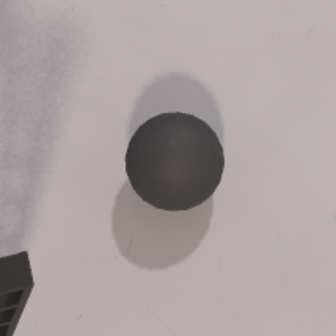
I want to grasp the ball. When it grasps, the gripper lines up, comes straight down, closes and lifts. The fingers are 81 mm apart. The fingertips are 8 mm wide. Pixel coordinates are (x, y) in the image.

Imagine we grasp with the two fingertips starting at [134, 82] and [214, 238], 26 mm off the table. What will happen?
It's held firmly, and lifts cleanly.
